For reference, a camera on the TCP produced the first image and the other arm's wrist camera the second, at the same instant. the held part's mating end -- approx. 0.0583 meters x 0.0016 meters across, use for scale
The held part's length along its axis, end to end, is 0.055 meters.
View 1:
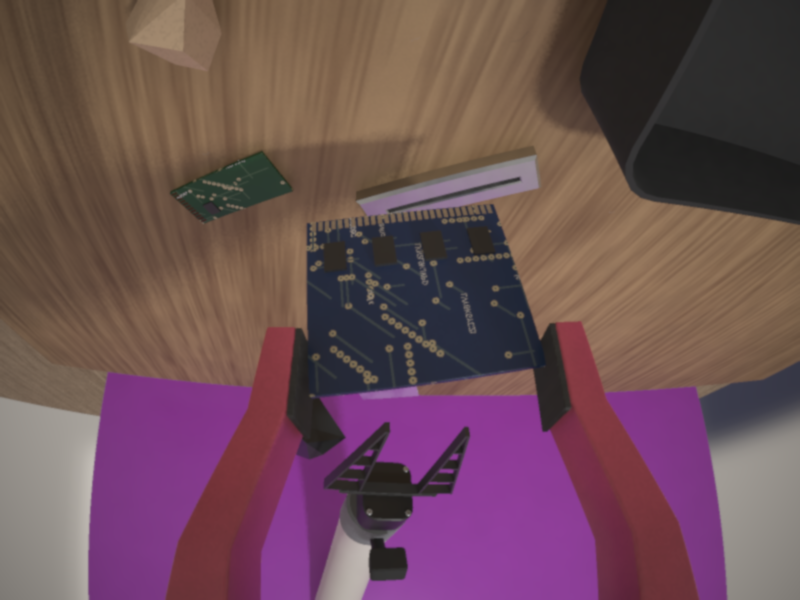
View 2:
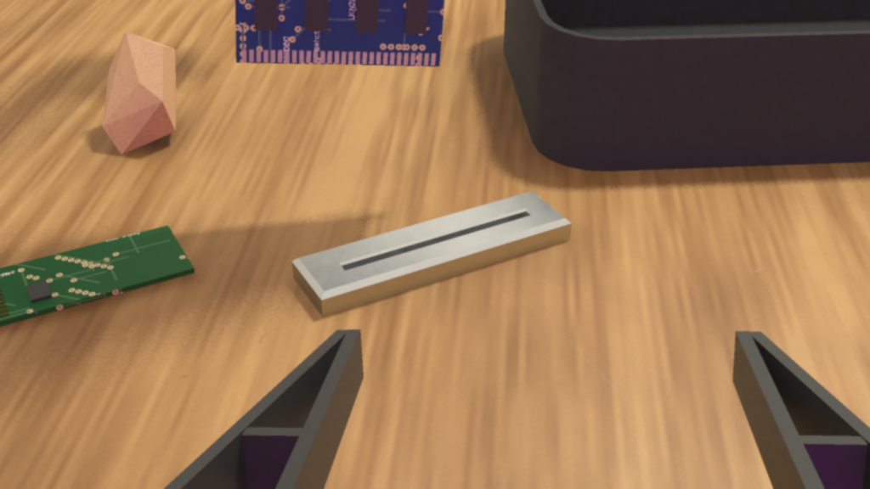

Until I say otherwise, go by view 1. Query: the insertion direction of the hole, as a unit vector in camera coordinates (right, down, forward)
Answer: [-0.04, -0.87, 0.49]

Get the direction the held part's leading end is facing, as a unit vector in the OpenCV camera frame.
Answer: [-0.13, -0.83, 0.55]

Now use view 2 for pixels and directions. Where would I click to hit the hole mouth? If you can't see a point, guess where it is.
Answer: (439, 237)

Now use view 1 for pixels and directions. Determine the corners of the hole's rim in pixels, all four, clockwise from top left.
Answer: (386, 210), (520, 177), (520, 181), (389, 214)

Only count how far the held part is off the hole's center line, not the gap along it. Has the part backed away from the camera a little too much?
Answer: No

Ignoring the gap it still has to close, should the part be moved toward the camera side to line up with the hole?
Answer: No

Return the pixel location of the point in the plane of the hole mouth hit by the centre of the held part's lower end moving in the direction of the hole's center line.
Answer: (396, 132)

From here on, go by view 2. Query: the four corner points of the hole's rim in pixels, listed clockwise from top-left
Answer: (341, 263), (526, 209), (531, 213), (345, 269)

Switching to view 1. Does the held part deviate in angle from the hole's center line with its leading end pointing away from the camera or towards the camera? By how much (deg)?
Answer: Away, 4 degrees

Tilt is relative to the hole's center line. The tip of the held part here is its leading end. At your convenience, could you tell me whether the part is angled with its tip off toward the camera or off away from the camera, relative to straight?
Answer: Away

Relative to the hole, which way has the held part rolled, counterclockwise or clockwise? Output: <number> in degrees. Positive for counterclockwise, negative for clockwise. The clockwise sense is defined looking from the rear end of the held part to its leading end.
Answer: -19

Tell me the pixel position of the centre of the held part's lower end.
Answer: (401, 213)

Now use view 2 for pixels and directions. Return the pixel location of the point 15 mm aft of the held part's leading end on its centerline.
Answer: (341, 12)

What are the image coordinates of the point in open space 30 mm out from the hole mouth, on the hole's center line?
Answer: (440, 143)

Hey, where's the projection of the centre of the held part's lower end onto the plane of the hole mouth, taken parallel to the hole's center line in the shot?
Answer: (345, 181)

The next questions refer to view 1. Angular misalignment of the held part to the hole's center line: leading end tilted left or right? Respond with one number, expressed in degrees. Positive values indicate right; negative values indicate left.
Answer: -6

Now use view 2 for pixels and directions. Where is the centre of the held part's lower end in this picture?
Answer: (339, 64)

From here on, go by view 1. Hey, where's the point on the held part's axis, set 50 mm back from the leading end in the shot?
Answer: (428, 363)

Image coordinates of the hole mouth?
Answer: (452, 195)

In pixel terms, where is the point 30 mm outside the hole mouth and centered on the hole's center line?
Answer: (461, 253)

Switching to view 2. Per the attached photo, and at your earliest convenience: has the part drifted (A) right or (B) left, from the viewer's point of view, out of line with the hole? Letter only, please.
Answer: B

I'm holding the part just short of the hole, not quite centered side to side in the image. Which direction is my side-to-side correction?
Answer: Rightward.
